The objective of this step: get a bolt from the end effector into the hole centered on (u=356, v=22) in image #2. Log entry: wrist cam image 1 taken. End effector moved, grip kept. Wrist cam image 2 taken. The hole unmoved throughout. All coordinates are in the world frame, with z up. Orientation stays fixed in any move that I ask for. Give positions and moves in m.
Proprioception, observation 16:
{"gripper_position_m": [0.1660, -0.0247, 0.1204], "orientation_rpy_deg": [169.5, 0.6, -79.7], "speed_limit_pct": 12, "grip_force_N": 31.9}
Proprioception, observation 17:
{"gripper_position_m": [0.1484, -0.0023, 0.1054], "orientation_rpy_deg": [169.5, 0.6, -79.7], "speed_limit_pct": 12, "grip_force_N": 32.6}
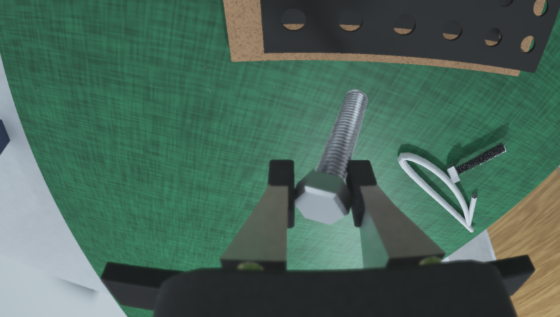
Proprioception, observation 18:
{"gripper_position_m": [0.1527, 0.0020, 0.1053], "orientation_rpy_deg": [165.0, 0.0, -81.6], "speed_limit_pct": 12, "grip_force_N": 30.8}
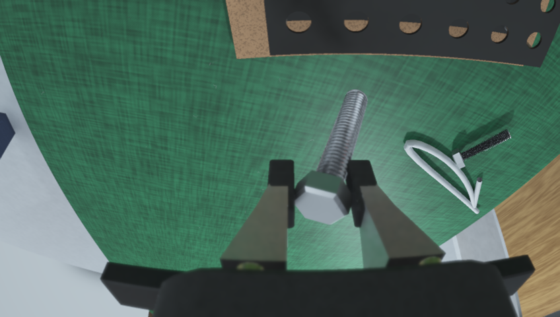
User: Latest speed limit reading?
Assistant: 12%
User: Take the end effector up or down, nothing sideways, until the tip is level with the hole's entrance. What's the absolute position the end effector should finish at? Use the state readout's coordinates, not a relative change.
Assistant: [0.1527, 0.0020, 0.0817]
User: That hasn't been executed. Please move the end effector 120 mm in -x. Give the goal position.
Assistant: [0.0327, 0.0020, 0.1053]
